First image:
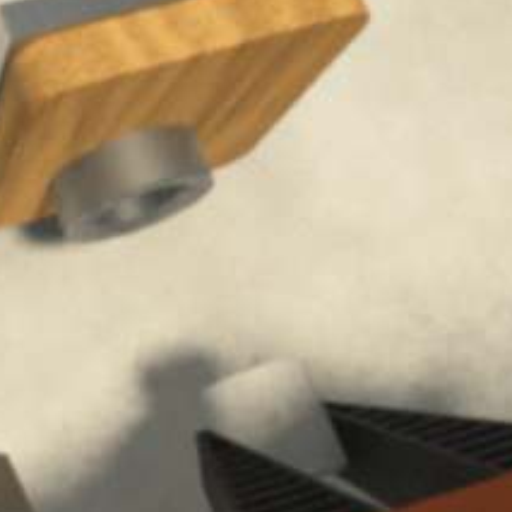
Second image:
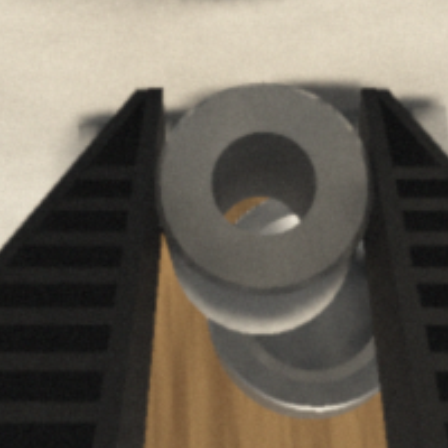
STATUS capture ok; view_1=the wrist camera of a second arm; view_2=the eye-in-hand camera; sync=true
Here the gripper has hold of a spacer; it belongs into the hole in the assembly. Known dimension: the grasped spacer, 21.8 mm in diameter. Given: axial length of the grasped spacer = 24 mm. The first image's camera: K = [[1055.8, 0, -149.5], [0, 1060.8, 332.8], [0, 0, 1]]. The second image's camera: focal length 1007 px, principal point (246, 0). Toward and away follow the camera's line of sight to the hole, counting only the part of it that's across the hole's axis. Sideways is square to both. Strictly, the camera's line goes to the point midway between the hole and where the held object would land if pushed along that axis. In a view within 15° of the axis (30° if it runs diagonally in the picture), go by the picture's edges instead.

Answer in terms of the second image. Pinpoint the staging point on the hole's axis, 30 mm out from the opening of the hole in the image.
(326, 244)
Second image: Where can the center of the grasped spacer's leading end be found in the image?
(260, 239)
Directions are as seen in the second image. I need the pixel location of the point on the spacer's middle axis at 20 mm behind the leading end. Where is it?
(263, 193)
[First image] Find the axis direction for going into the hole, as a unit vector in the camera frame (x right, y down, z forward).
[-0.28, -0.93, 0.24]
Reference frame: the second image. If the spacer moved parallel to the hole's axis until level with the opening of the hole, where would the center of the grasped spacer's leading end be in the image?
(256, 311)
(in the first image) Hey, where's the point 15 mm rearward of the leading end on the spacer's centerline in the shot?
(278, 443)
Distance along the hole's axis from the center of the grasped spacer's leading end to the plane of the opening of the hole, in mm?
42.0 mm
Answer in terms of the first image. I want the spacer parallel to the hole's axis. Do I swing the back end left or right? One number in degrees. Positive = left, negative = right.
0.7
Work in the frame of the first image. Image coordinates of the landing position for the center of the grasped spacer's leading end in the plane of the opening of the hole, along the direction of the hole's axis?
(180, 197)
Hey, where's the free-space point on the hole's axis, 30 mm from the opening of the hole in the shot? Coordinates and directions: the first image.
(187, 337)
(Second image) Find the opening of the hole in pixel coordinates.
(312, 294)
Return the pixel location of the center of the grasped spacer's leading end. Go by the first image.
(250, 376)
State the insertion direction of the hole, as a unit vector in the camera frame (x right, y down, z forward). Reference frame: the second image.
[0.00, 0.48, 0.88]
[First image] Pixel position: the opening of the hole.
(139, 211)
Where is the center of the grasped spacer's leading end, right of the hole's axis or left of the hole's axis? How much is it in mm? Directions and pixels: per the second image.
left, 8.9 mm
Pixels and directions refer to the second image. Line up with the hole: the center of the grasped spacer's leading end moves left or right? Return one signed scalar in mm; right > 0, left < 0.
8.9
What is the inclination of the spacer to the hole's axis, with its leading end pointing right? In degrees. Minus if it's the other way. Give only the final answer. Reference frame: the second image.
-0.1
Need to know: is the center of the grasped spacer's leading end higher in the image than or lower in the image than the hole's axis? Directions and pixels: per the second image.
lower
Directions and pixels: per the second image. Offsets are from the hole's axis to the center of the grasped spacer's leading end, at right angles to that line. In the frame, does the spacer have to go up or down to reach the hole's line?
It has to go up in the frame.
